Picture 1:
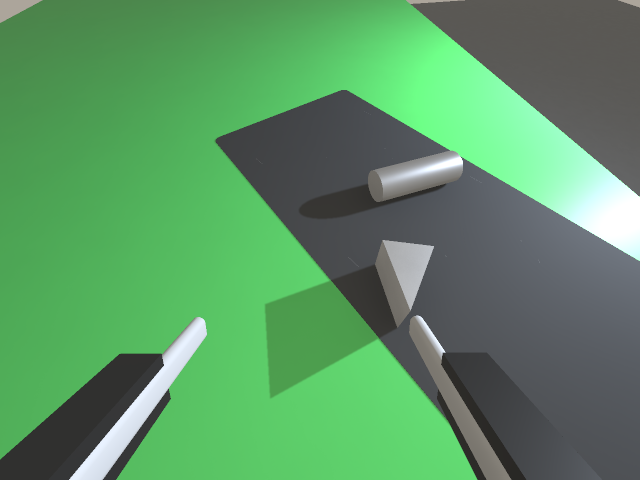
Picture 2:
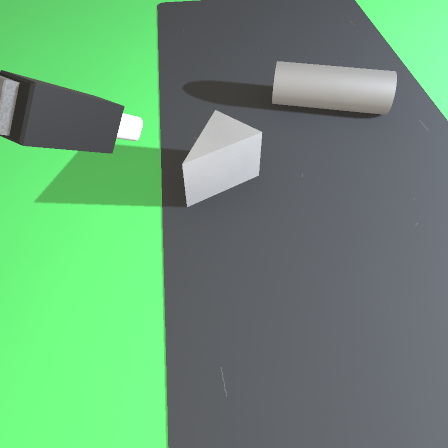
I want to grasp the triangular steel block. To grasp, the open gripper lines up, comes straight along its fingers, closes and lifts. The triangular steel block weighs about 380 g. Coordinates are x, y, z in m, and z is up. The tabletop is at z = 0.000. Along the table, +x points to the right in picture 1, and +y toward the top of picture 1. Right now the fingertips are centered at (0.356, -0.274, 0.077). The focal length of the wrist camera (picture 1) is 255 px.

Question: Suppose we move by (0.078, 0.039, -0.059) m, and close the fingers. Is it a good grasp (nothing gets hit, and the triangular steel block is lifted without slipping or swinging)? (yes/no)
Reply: yes
